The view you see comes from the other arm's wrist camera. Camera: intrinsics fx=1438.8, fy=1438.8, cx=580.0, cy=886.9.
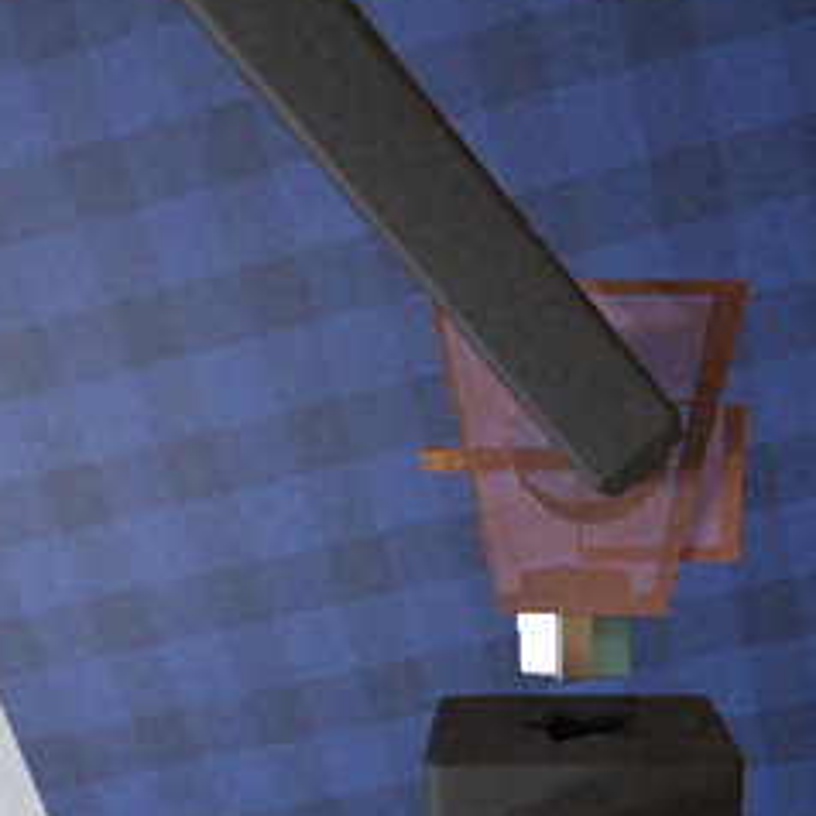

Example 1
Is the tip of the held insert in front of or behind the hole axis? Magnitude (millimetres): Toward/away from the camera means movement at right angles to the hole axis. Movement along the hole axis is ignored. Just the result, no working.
0.0 mm

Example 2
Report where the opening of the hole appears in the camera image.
(579, 724)

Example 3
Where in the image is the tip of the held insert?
(579, 672)

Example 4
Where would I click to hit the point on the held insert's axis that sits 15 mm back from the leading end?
(579, 510)

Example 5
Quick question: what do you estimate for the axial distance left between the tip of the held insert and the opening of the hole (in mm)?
5.0 mm

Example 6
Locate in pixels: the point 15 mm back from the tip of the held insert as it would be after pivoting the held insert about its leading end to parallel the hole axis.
(579, 510)

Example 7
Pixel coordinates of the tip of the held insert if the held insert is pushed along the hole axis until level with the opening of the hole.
(579, 724)

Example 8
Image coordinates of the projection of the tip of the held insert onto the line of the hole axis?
(579, 672)
